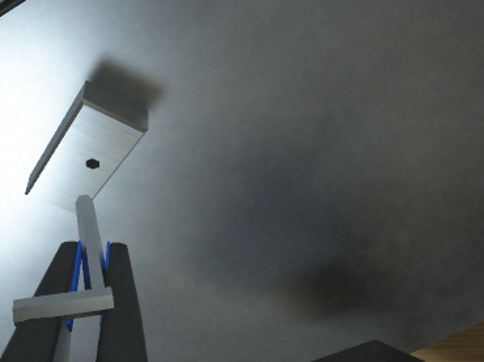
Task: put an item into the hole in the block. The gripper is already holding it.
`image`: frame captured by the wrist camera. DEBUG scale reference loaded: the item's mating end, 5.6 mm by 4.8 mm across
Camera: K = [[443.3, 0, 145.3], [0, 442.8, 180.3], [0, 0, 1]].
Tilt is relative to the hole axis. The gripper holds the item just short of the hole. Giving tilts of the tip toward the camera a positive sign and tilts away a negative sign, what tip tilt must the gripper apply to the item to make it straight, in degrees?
+25°
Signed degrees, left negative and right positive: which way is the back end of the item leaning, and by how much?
+7°
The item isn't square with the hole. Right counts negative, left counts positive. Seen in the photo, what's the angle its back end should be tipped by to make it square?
7°
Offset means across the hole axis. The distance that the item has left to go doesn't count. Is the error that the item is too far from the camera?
No
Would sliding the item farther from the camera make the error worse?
No
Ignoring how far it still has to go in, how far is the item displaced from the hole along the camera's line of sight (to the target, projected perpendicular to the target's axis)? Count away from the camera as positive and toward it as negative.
-13.3 mm
